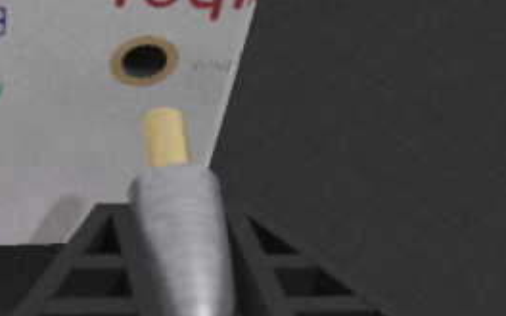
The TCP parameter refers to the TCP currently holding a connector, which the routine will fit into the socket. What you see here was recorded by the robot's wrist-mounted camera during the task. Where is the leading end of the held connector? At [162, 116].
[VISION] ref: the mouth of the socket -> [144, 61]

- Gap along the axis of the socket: 7.7 mm
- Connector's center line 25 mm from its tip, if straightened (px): [199, 283]
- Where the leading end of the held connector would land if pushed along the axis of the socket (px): [151, 74]
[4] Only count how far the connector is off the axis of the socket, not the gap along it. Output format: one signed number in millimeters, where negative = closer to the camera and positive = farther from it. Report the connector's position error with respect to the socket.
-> 2.6
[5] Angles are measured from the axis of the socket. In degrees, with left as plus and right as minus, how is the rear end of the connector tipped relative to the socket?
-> +4°
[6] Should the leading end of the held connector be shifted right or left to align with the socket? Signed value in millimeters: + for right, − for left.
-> -0.6
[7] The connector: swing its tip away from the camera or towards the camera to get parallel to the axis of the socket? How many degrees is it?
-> Away, 4°
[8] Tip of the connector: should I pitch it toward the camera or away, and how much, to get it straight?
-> Away, 4°
